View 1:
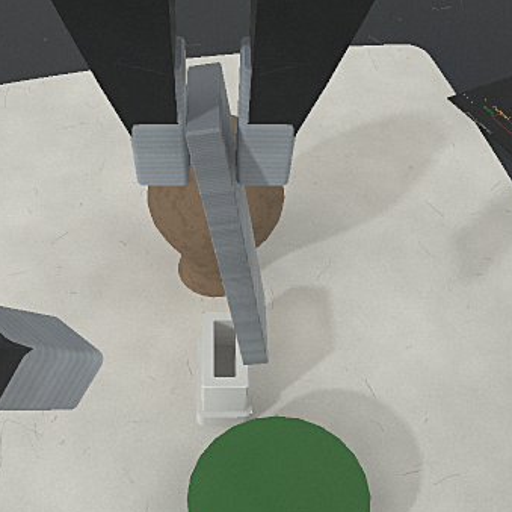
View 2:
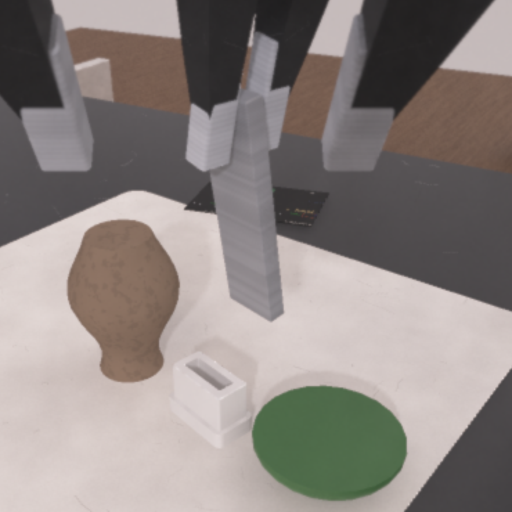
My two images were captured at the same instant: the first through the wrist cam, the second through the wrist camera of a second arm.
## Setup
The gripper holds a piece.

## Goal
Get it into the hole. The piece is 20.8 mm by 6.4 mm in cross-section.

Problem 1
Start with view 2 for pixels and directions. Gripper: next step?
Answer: Tilt the piece's upper end 7° to the right and 7° away from the viewer, pivoting on its tip. Shift the piece 17.7 mm to the left and 9.4 mm away from the viewer. Then guide it straight in.
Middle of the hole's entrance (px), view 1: (224, 347)
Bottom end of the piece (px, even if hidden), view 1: (254, 331)
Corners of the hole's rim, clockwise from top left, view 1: (213, 320), (235, 320), (236, 377), (213, 377)
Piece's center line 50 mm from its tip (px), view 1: (225, 196)
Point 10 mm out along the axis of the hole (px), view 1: (225, 330)
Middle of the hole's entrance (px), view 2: (208, 373)
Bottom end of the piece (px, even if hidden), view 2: (256, 306)
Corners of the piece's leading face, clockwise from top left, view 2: (231, 298), (243, 291), (283, 314), (271, 322)
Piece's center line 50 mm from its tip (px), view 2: (239, 176)
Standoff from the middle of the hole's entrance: 36.7 mm
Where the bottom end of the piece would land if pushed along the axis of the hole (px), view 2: (255, 388)
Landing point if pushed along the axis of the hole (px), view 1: (248, 399)
